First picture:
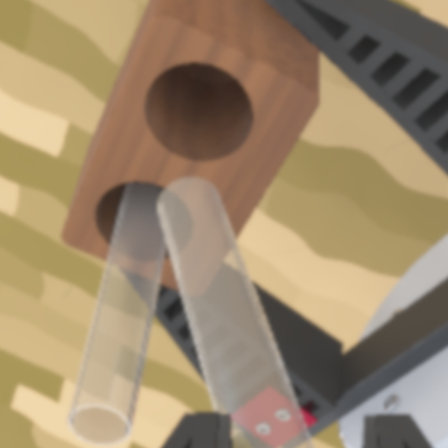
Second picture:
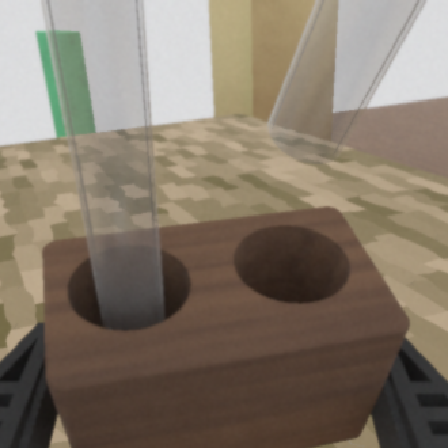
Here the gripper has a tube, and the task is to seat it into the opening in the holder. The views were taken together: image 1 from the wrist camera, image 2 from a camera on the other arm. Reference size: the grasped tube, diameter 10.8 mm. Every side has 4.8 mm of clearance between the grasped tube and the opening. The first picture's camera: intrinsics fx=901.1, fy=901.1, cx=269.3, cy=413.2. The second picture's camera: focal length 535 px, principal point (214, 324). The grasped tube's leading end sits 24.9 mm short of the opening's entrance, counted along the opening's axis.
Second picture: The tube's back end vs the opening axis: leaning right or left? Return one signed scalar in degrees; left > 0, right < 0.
-14

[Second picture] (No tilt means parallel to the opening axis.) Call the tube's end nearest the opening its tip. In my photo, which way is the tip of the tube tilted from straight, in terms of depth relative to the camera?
Away from the camera

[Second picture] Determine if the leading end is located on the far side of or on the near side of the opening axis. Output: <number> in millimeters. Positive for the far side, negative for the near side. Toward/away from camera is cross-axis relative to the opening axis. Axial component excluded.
-2.3

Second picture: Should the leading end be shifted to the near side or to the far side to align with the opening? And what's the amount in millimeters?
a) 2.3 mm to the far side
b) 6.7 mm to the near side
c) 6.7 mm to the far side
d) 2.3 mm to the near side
a
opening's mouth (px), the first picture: (198, 114)
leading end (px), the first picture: (189, 204)
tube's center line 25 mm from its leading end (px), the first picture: (218, 295)
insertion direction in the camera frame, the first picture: [0.04, -0.75, 0.66]
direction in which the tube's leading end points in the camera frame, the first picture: [-0.24, -0.70, 0.67]
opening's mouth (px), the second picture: (291, 261)
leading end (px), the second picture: (305, 135)
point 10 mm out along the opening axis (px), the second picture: (299, 215)
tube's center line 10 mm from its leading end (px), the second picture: (336, 71)
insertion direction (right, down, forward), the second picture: [-0.02, 0.67, 0.75]
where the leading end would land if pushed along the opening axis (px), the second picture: (283, 269)
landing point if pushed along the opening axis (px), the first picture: (202, 126)

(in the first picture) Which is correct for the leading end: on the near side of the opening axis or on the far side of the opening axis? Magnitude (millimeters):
2.3 mm to the far side
